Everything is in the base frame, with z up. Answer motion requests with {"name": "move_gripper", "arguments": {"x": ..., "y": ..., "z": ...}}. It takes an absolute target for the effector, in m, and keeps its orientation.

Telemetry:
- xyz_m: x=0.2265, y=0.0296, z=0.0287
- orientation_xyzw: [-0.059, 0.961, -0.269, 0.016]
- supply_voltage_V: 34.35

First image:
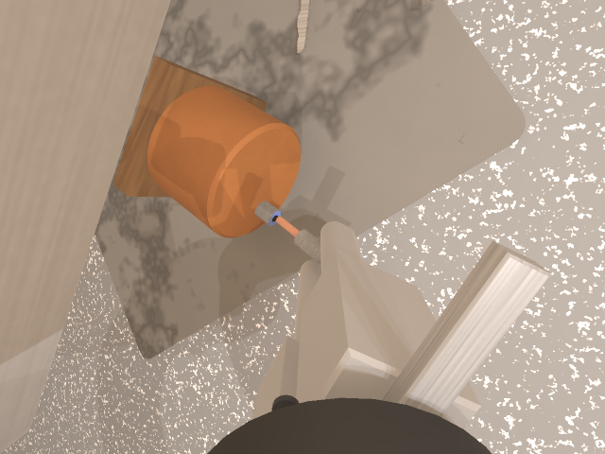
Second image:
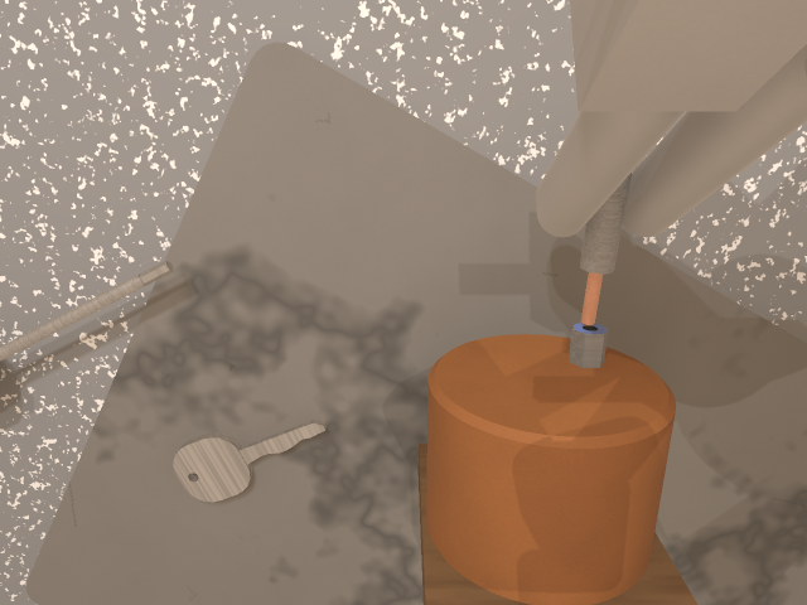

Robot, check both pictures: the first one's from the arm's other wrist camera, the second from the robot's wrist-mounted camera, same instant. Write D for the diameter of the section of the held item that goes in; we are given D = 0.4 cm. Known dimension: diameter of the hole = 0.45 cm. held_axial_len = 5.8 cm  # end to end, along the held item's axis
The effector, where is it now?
x=0.2265, y=0.0296, z=0.0287
